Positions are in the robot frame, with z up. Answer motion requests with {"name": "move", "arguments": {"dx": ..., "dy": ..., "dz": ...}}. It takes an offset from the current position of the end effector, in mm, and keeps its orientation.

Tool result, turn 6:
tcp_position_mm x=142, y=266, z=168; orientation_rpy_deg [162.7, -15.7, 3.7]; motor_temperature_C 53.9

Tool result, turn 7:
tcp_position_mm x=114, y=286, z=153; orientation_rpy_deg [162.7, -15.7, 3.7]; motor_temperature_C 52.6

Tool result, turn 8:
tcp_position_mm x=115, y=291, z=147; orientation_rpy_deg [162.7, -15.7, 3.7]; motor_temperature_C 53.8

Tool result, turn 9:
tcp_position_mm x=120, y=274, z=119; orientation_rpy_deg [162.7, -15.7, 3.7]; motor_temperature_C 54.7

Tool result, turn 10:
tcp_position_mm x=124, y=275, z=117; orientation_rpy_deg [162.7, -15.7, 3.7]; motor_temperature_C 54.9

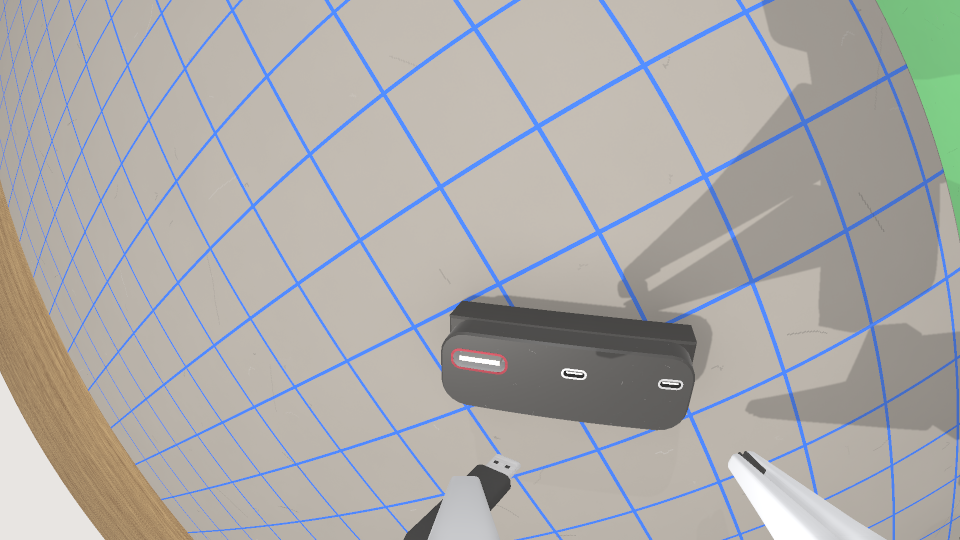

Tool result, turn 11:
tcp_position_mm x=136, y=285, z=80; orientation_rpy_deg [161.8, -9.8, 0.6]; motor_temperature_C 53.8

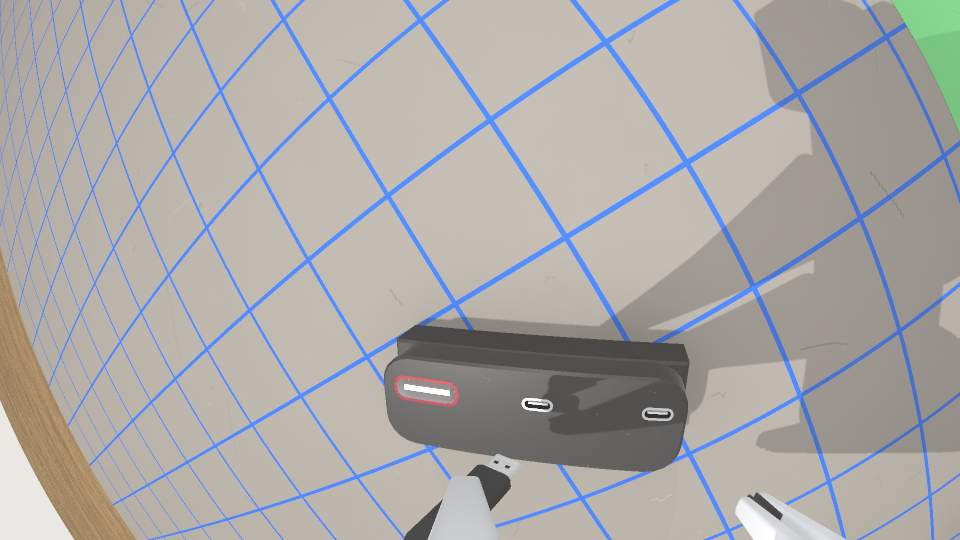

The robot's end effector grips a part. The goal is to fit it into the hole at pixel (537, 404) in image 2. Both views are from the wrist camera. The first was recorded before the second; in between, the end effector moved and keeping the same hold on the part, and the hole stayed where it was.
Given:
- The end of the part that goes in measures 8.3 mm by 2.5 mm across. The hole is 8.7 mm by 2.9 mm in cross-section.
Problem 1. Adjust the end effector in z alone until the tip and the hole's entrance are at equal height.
{"name": "move", "arguments": {"dx": 0, "dy": 0, "dz": -30}}

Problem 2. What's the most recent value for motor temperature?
53.8 C
